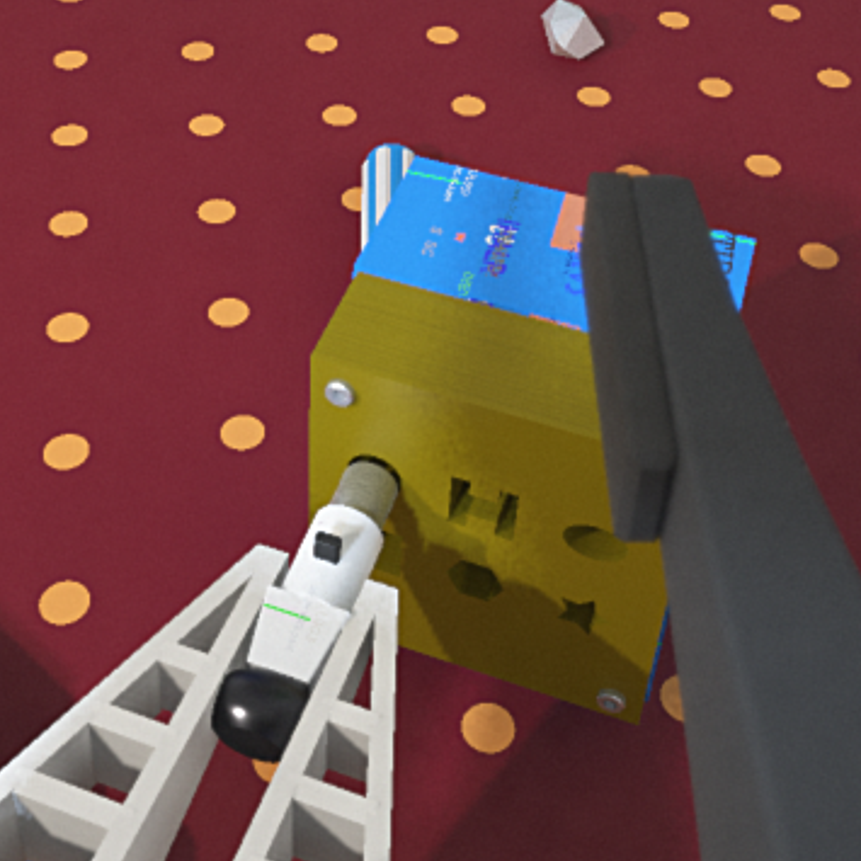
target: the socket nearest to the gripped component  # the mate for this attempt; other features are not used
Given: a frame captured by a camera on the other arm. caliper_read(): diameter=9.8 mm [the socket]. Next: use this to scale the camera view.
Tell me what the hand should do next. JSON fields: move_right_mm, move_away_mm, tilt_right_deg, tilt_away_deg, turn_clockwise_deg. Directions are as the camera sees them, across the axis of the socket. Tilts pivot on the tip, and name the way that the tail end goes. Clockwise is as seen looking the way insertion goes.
{"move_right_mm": 0.0, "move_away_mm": -0.1, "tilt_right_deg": 0, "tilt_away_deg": 0, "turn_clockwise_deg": 0}
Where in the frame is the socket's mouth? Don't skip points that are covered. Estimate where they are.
(374, 475)
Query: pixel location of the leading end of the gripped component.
(371, 481)
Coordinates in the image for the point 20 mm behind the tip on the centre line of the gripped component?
(328, 576)
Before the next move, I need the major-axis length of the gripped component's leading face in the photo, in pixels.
54
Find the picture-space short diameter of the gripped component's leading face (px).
33
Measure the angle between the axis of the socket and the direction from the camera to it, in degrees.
52
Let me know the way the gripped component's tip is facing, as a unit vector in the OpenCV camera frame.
[0.33, -0.53, 0.78]
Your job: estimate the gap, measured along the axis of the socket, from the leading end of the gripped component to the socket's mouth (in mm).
1.2
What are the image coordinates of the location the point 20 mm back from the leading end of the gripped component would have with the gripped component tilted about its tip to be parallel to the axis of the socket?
(328, 576)
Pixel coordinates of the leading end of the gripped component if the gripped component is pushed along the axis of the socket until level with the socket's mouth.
(374, 476)
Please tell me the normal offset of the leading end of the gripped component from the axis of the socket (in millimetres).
0.1
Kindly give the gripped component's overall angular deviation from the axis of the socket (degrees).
0
